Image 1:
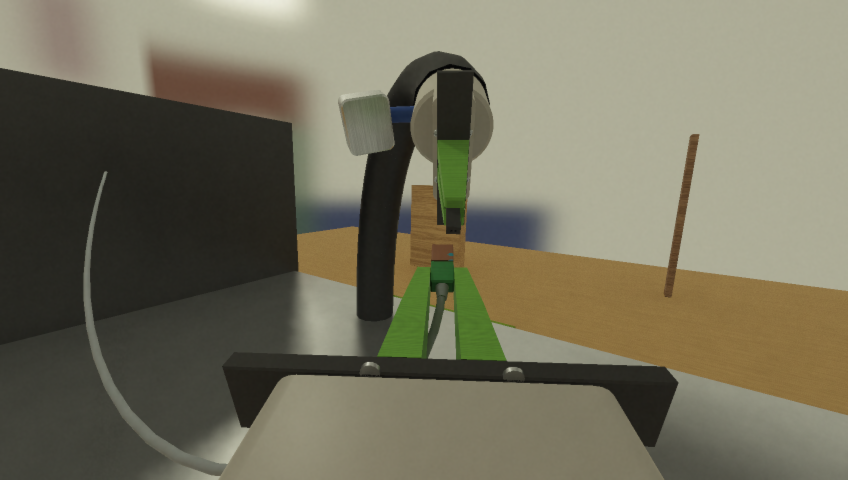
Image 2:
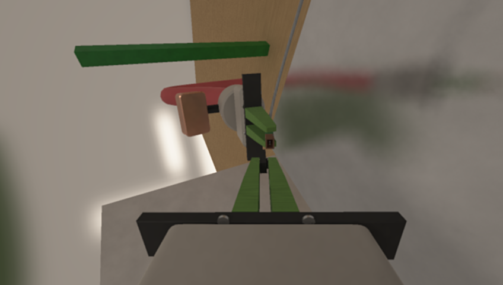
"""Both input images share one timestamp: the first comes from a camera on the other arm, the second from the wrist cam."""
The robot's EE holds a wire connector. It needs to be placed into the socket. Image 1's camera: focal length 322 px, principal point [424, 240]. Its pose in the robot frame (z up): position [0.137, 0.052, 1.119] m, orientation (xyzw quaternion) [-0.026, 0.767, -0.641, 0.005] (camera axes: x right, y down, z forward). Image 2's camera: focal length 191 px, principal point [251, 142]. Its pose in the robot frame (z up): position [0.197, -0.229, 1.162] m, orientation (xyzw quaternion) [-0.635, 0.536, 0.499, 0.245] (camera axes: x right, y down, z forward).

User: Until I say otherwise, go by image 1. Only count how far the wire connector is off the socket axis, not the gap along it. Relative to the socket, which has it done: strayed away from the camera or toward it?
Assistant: toward
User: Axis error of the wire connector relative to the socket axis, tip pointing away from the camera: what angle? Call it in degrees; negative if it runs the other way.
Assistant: 0.0
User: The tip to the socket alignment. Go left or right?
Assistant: Left
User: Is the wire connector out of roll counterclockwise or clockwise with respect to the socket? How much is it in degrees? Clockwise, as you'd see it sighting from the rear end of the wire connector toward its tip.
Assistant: Counterclockwise, 2.6°
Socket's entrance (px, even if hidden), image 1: [442, 250]
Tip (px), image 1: [453, 230]
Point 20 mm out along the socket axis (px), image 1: [442, 225]
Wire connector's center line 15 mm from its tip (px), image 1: [452, 213]
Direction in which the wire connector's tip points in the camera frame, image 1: [-0.05, 0.63, -0.78]
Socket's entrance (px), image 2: [269, 143]
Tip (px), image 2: [262, 153]
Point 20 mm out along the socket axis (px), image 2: [271, 153]
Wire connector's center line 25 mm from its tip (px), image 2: [263, 168]
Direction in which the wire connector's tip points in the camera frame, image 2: [0.05, -0.37, 0.93]
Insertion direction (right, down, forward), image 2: [0.05, -0.37, 0.93]
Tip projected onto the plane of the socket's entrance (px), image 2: [262, 149]
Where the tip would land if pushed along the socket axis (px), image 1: [453, 240]
